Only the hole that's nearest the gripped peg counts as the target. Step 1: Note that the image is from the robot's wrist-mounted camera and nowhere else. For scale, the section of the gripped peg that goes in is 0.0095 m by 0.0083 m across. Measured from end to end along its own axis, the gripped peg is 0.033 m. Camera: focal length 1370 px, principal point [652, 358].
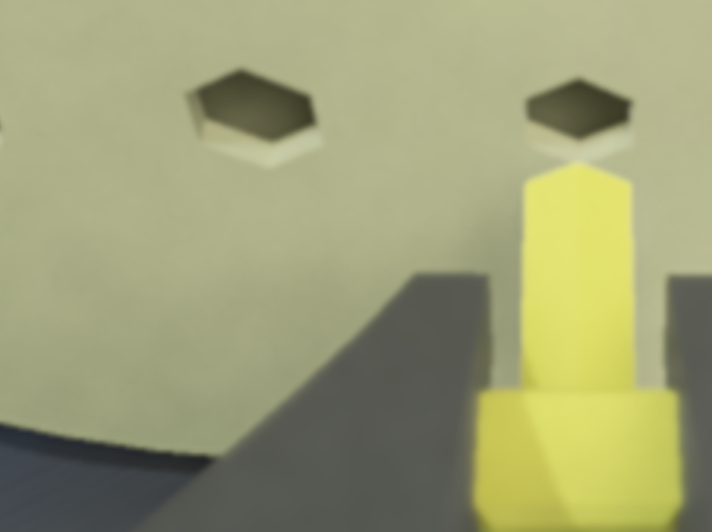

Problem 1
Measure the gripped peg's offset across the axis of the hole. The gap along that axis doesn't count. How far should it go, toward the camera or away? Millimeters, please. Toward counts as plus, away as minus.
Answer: -2 mm
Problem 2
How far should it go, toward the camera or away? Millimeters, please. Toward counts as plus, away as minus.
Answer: -2 mm
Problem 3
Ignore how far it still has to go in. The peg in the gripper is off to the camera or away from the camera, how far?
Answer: To the camera, 2 mm.
